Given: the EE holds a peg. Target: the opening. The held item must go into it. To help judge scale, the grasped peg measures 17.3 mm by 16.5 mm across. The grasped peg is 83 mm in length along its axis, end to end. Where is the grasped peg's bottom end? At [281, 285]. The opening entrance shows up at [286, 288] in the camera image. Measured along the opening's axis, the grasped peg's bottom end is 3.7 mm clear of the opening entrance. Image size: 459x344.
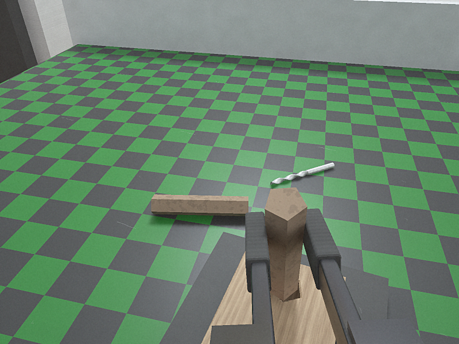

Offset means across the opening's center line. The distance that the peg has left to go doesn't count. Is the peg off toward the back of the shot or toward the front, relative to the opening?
Toward the front
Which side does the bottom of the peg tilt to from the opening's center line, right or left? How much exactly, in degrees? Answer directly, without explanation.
right, 1.9°
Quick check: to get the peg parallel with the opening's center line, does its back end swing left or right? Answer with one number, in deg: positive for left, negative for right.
-1.9
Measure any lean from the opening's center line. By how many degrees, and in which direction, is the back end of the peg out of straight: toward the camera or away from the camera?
14.3°, toward the camera
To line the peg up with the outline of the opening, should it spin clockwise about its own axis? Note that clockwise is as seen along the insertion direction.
yes
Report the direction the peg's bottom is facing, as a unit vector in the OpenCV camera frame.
[0.09, 0.65, 0.75]
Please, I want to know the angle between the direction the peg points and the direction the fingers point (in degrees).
60.2°
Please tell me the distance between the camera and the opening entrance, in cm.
22.7 cm
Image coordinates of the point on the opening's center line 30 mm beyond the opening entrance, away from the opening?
[291, 253]
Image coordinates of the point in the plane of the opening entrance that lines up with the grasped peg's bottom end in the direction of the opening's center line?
[281, 289]
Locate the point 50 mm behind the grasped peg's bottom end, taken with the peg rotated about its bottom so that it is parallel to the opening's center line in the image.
[289, 222]
